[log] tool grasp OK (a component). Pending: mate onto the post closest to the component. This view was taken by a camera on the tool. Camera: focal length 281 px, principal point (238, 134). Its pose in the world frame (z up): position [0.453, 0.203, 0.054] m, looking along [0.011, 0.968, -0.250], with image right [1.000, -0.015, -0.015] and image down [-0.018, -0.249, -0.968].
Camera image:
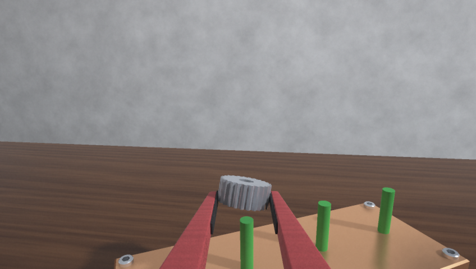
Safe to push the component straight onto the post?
No. Swing the component's upper end 10° to the left and 15° nearer to the camera, pivoting on its lower end. Shift the component 2 mm to the right and 7 mm further from the camera. Then slide it straight on.
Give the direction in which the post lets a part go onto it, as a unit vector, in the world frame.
[0.00, 0.00, -1.00]
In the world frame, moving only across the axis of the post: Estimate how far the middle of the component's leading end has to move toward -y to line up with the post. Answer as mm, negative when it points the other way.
-7
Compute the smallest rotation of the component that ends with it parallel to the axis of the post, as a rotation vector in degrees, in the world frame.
[14, -10, 0]
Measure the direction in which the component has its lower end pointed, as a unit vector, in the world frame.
[-0.18, -0.25, -0.95]
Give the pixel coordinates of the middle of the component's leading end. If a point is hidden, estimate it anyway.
(242, 203)
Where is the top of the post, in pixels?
(246, 220)
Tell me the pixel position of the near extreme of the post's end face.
(246, 223)
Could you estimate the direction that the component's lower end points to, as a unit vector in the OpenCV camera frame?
[-0.16, 0.99, 0.00]
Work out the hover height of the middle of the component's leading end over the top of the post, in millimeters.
12 mm
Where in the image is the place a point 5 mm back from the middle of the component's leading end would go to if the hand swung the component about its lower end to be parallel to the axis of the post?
(242, 191)
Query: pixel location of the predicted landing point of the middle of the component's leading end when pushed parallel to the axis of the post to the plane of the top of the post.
(242, 228)
